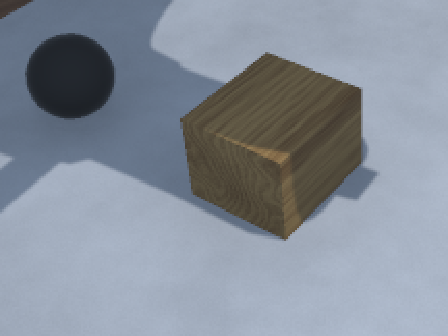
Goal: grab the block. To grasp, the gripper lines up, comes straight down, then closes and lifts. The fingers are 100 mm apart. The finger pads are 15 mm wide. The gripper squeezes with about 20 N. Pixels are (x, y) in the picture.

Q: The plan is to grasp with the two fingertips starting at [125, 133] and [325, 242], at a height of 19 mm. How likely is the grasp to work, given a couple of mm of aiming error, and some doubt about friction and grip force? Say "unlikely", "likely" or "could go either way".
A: could go either way
